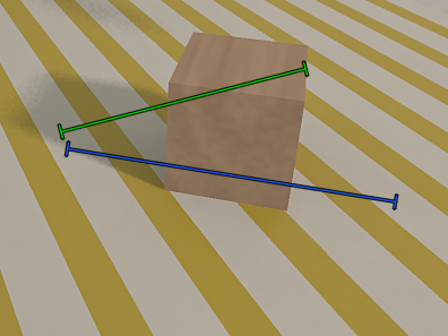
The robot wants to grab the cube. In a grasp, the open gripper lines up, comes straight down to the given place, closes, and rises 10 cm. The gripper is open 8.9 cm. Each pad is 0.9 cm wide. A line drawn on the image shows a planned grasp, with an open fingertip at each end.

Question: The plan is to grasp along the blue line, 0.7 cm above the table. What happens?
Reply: It's held firmly, and lifts cleanly.
